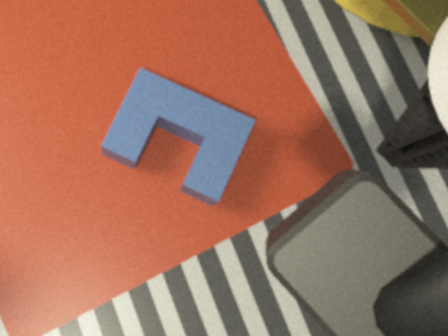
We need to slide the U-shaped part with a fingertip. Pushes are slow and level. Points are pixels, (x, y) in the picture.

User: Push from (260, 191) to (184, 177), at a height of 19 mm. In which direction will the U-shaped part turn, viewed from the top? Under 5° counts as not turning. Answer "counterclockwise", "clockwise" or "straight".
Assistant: clockwise
